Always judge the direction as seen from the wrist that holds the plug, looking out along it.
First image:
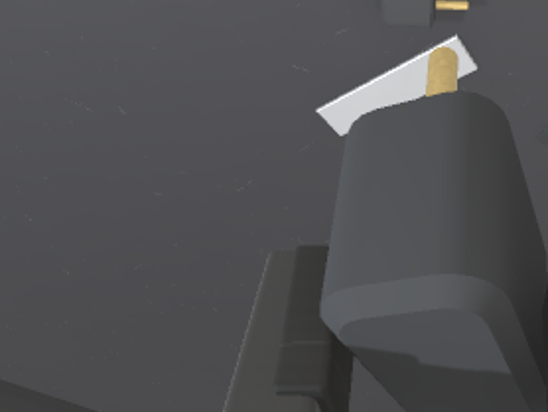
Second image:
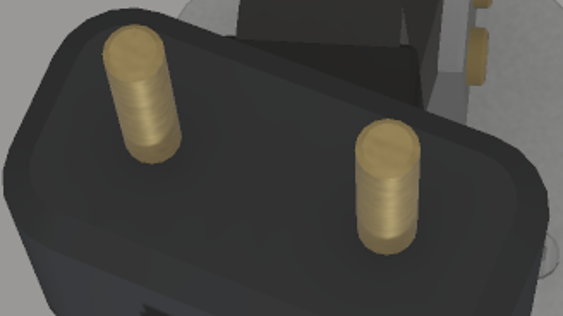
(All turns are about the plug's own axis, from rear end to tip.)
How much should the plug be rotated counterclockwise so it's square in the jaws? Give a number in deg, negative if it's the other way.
-17
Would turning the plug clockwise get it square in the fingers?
yes
